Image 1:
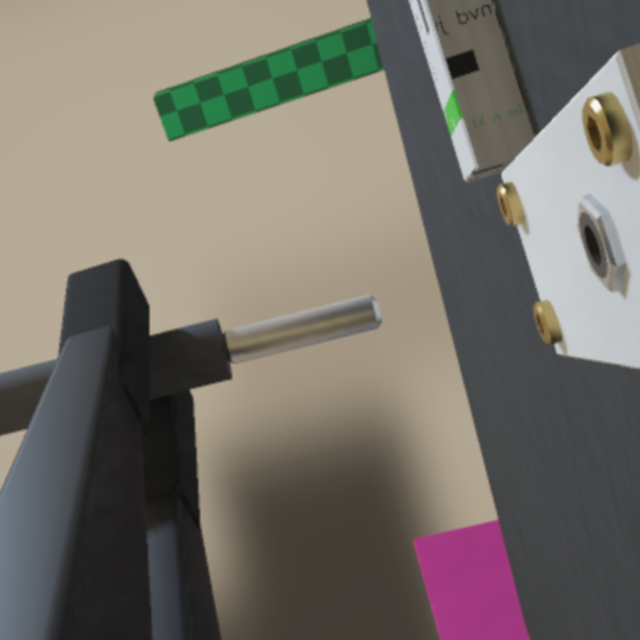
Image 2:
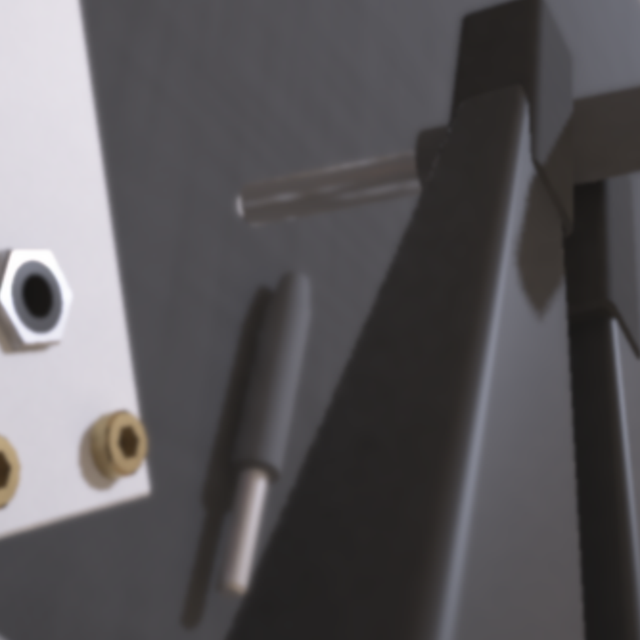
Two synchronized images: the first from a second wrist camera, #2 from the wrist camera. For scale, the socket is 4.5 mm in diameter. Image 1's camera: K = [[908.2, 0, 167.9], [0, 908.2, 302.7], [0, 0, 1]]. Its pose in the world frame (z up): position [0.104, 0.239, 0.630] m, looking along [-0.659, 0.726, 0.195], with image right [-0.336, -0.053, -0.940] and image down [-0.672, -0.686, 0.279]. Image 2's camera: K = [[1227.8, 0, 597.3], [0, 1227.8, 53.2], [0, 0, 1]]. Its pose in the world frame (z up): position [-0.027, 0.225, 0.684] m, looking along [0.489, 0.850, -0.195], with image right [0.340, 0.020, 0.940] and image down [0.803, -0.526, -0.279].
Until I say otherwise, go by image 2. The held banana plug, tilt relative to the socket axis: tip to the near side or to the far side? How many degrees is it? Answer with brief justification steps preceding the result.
Tip at (245, 205)
30 mm back along its center line: (560, 144)
If it were straight, that would be at (552, 117)
The difference has a component of 1.4 px to the far side
At about 2.82 px/mm, that's 1.4 / 2.82 = 0.5 mm
Its rear end leans asin(0.5 / 30) = 1° that way, so its tip points to the near side
Final answer: Near side, 1 deg
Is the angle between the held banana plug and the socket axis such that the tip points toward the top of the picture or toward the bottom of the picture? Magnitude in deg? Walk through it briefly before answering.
Tip at (245, 205)
30 mm back along its center line: (560, 144)
If it were straight, that would be at (552, 117)
The difference has a component of 28.0 px toward the bottom of the picture
At about 11.59 px/mm, that's 28.0 / 11.59 = 2.4 mm
Its rear end leans asin(2.4 / 30) = 5° that way, so its tip points toward the top of the picture
Final answer: Up, 5 deg
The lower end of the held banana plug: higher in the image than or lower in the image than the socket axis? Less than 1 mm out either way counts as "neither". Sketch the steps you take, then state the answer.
Tip at (245, 205), socket at (37, 296)
Gap along the axis ≈ 23.0 mm
Pushed straight in, it lands at (30, 267)
Its miss has a component of 29.2 px toward the top of the picture
Scale that way ≈ 10.59 px/mm
Offset = 29.2 / 10.59 = 2.8 mm
Final answer: Higher
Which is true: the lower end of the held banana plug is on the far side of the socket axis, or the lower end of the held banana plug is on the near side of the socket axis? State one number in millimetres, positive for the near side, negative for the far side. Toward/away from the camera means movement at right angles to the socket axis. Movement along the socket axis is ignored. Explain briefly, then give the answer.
Image 2: tip at (245, 205), socket at (37, 296)
Image 1: tip at (378, 310), socket at (593, 245)
Let g be the gap along the axis, d the offset away from image 2's camera, and s the offset downward in image 2
s ≈ -2.8 mm
In image 2 it looks 18.3 mm out along the axis: 0.79 g + 0.61 d + 0.01 s = 18.3
In image 1 it looks 0.5 mm across the axis (down is positive): -0.98 d - 0.19 s = 0.5
Solving: g = 23.2 mm, d = 0.0 mm
Final answer: 0.0
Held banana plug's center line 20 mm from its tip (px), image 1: (207, 352)
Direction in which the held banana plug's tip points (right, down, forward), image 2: [-0.96, 0.20, 0.18]
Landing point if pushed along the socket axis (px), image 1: (588, 251)
